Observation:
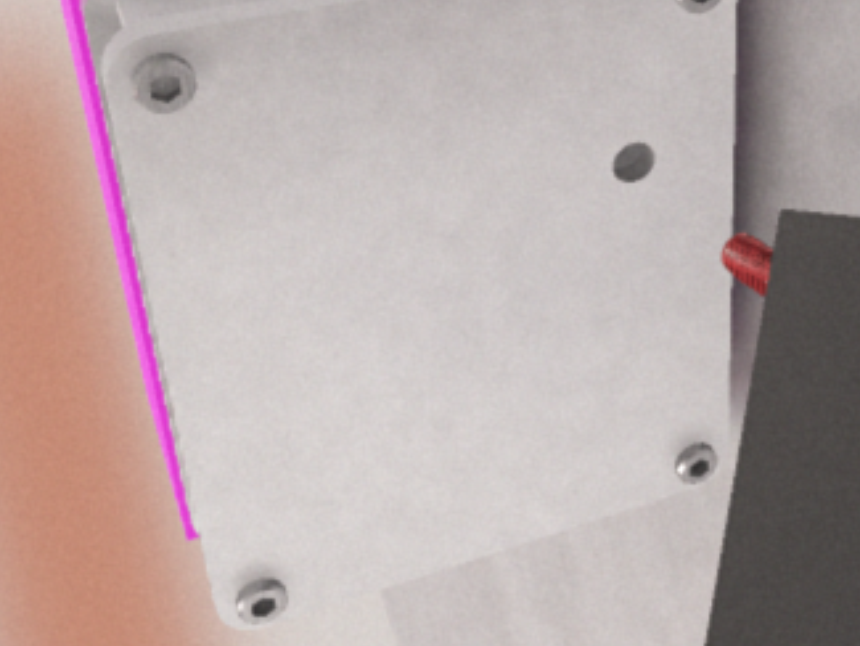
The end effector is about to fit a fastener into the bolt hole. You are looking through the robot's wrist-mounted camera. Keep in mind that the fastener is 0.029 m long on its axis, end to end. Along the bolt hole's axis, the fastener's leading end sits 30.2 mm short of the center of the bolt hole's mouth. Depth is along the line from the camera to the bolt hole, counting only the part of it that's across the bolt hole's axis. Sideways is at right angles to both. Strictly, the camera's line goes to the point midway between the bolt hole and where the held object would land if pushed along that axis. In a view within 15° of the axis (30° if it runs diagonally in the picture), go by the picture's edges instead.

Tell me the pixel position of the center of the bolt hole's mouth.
(633, 162)
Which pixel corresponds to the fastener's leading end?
(741, 253)
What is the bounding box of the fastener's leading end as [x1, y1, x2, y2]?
[720, 233, 761, 274]
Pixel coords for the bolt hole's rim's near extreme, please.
(622, 148)
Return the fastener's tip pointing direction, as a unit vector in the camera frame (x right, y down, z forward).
[-0.36, -0.16, 0.92]
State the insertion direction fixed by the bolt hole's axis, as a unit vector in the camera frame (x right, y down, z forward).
[-0.47, -0.48, 0.74]
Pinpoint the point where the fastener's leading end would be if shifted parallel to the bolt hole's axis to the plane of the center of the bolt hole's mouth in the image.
(638, 130)
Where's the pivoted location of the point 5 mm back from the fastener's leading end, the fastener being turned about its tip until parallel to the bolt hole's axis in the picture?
(760, 277)
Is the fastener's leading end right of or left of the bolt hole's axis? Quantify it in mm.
3.0 mm right
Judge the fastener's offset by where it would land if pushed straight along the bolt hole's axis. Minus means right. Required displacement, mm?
3.0 mm
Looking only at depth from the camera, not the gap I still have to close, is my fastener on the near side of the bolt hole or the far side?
It's on the near side.
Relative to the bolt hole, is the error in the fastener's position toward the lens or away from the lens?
Toward the lens
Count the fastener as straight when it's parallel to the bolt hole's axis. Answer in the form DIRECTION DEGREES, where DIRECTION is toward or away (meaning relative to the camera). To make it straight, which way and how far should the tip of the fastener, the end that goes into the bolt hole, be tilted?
toward 21
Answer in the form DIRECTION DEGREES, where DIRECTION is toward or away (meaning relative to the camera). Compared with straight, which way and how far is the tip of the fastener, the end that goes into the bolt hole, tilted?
away 21
